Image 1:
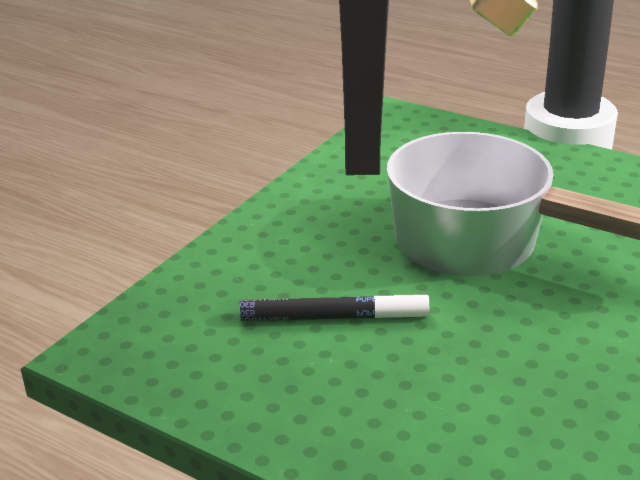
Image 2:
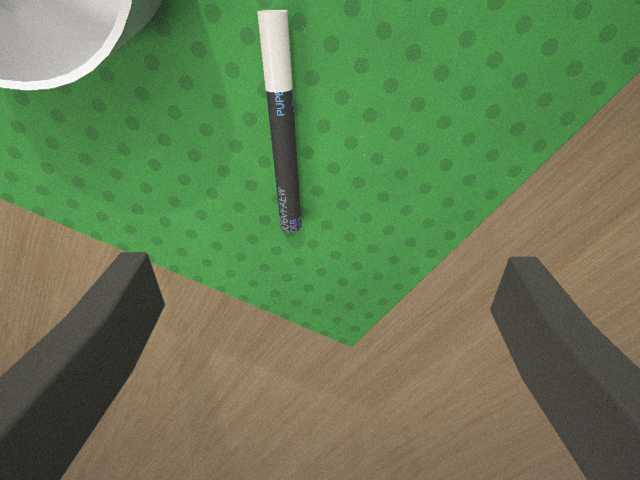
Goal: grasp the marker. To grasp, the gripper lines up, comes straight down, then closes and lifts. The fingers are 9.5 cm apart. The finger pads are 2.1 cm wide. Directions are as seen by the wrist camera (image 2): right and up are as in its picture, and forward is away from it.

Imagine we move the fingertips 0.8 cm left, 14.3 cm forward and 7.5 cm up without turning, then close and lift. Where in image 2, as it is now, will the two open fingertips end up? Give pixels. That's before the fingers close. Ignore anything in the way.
[237, 143] and [383, 144]

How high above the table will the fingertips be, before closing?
0.8 cm

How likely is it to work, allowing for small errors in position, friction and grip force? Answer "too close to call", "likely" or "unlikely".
likely
